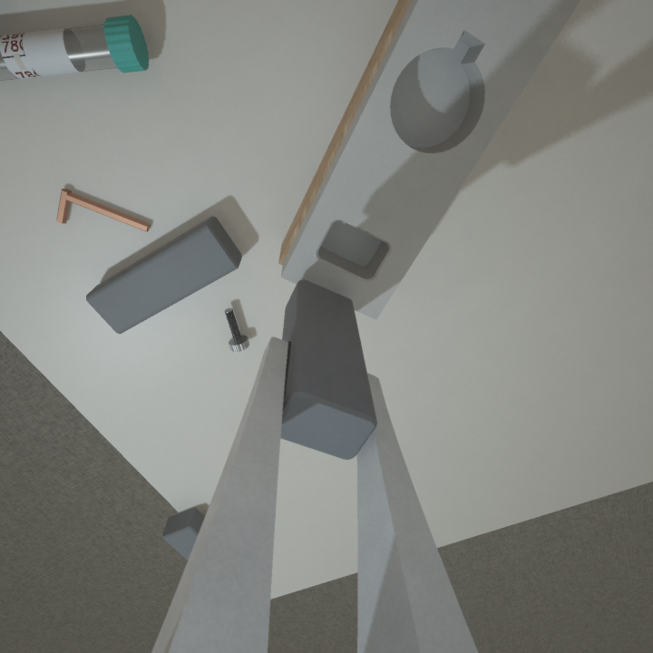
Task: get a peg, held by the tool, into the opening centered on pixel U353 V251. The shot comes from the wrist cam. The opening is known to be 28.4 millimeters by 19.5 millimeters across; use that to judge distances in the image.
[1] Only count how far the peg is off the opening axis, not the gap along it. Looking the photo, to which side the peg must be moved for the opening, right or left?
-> Right
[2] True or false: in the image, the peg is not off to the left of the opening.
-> False
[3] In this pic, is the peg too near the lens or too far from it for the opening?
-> Too far
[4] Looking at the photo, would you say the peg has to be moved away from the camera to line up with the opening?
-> No
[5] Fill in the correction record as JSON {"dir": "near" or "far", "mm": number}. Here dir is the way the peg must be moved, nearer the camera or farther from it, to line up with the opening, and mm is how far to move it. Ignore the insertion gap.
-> {"dir": "near", "mm": 22.0}
